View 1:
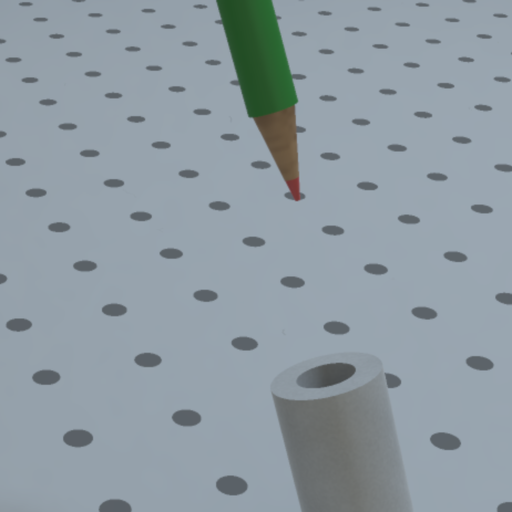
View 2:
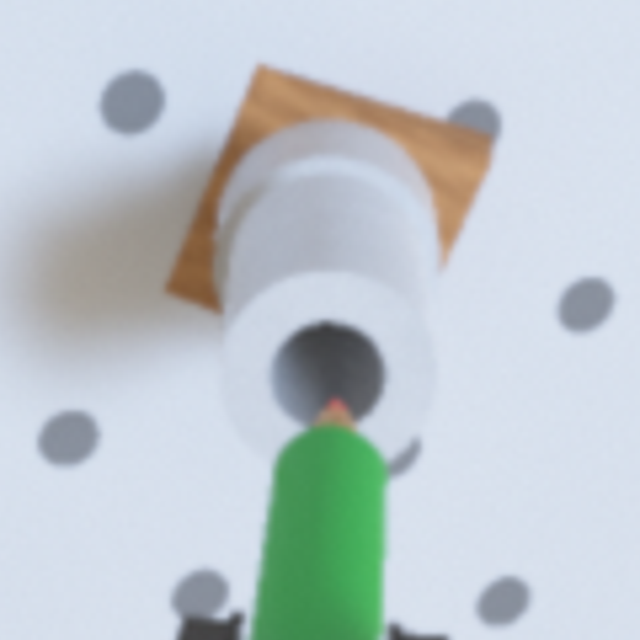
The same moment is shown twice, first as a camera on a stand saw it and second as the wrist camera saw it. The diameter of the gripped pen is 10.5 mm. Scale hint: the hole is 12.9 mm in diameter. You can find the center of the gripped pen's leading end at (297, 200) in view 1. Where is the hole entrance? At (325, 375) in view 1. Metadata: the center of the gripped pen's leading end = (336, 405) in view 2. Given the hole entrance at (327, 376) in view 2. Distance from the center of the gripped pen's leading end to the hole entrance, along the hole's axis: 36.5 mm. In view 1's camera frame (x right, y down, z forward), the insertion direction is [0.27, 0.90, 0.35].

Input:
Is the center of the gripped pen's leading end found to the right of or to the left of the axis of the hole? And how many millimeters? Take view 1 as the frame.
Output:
Right, 2.6 mm
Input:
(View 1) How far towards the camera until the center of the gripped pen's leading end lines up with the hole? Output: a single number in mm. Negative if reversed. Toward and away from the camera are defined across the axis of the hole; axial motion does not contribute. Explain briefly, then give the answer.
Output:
View 1: leading end at (297, 200), hole at (325, 375)
View 2: leading end at (336, 405), hole at (327, 376)
Let g be the gap along the axis, d the offset away from view 1's camera, and s the offset to the right in view 1
s ≈ 2.6 mm
In view 1 it looks 37.2 mm out along the axis: 0.93 g + 0.37 d = 37.2
In view 2 it looks 2.9 mm out along the axis: 0.32 g - 0.93 d - 0.18 s = 2.9
Solving: g = 36.5 mm, d = 8.9 mm
Final answer: 8.9
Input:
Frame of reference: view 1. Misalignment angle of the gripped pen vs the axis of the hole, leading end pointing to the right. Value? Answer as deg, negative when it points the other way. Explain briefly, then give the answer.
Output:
Leading end at (297, 200)
30 mm back along its center line: (259, 59)
If it were straight, that would be at (265, 58)
The difference has a component of 5.5 px to the left
At about 5.06 px/mm, that's 5.5 / 5.06 = 1.1 mm
Its back end leans asin(1.1 / 30) = 2° that way, so its leading end points to the right
Final answer: 2
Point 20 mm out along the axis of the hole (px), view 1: (305, 288)
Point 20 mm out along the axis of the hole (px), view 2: (328, 438)
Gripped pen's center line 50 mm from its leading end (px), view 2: (318, 613)
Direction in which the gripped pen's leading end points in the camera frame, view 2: [0.11, -0.40, 0.91]
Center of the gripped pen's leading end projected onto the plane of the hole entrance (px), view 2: (334, 296)
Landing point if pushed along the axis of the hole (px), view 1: (334, 358)
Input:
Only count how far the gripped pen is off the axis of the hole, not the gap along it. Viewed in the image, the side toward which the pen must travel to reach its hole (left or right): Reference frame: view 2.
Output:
Left
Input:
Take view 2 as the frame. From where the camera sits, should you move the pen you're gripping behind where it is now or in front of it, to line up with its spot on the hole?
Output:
Behind
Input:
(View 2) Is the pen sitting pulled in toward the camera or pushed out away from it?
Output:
Pulled in toward the camera, 9.3 mm.
